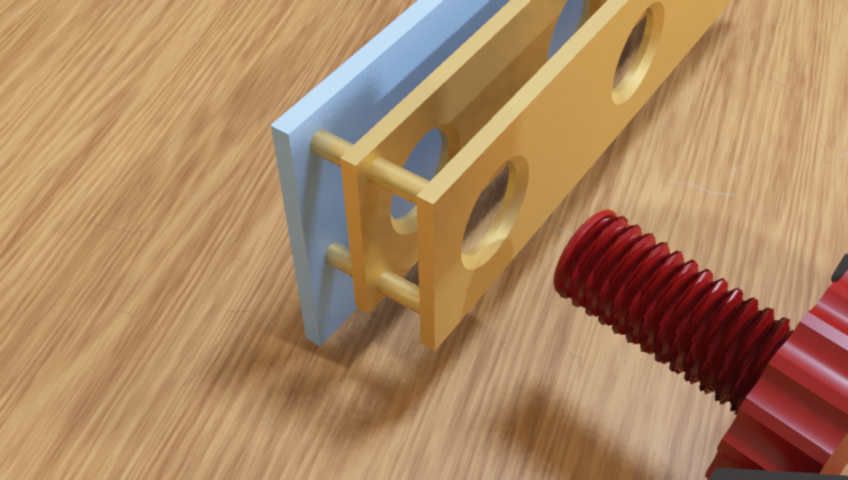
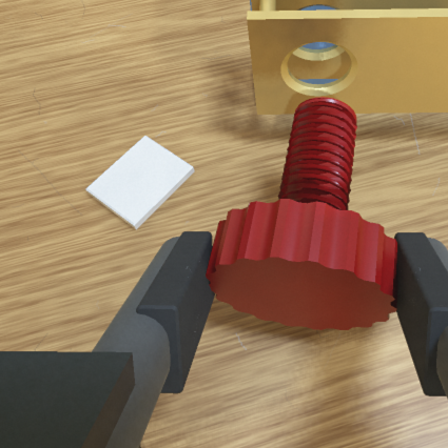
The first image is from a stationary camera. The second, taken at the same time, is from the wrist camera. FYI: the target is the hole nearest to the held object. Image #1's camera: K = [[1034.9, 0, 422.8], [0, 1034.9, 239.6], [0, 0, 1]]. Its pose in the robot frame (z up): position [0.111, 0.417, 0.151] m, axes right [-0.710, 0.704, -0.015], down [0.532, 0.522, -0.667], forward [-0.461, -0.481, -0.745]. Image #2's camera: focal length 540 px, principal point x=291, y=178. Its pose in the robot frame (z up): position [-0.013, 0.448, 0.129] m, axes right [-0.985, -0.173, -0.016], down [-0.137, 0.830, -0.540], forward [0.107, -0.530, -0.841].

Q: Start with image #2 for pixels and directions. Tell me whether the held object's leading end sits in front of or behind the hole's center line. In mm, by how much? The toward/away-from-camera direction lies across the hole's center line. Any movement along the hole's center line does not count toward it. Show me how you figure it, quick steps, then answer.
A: Image #2: tip at x=325, y=116, hole at x=319, y=70
Image #1: tip at x=582, y=250, hole at x=496, y=213
Let g be the gap along the axis, d the offset away from image #2's camera, and s the offset to the right in image #2
s ≈ 1.4 mm
In image #2 it looks 14.1 mm out along the axis: 0.72 g + 0.69 d = 14.1
In image #1 it looks 18.3 mm out along the axis: 0.94 g + 0.28 d + 0.2 s = 18.3
Solving: g = 19.0 mm, d = 0.6 mm
Final answer: Behind, 0.6 mm
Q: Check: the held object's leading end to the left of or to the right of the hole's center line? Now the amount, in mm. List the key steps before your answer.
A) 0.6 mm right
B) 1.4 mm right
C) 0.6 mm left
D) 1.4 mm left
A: Tip at x=325, y=116, hole at x=319, y=70
Gap along the axis ≈ 19.0 mm
Pushed straight in, it lands at x=323, y=71
Its miss has a component of 4.3 px to the right
Scale that way ≈ 3.08 px/mm
Offset = 4.3 / 3.08 = 1.4 mm
Final answer: B
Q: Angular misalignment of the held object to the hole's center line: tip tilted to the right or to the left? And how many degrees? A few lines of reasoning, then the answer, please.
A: Tip at x=325, y=116
50 mm back along its center line: x=303, y=266
If it were straight, that would be at x=332, y=267
The difference has a component of 28.9 px to the left
At about 3.89 px/mm, that's 28.9 / 3.89 = 7.4 mm
Its rear end leans asin(7.4 / 50) = 9° that way, so its tip points to the right
Final answer: Right, 9 degrees
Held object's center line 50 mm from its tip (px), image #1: x=814, y=400
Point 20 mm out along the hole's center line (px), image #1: x=583, y=255
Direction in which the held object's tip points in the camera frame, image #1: [-0.72, -0.51, 0.47]
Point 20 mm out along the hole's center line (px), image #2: x=321, y=118
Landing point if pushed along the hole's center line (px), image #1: x=499, y=210
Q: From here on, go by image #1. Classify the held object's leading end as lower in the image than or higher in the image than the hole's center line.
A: Higher
